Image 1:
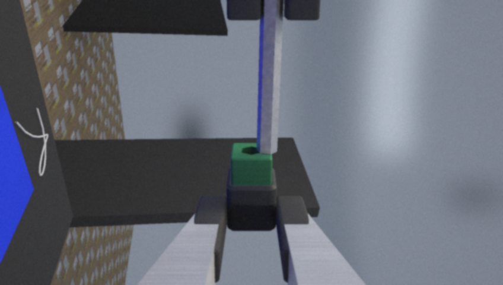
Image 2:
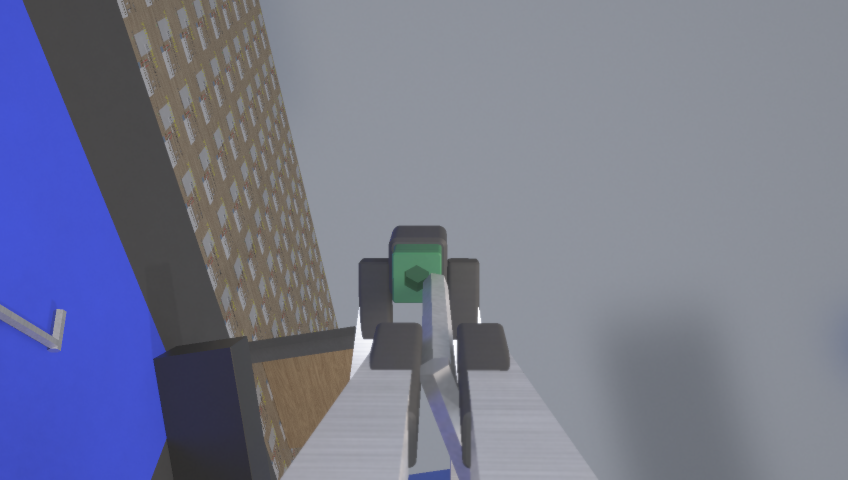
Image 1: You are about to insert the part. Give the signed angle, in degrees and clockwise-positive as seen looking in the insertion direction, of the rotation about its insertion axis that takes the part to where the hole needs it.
+20°

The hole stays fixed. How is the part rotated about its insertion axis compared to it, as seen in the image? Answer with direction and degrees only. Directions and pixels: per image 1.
counterclockwise 20 degrees

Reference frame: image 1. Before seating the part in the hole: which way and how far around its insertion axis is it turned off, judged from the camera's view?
counterclockwise 20°

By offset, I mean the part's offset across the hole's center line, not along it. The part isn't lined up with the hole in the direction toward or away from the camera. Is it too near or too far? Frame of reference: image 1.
Too near

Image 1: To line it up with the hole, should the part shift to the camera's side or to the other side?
the other side

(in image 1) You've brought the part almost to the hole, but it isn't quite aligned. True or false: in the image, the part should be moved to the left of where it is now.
True

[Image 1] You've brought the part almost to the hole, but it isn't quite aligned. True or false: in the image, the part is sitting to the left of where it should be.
False
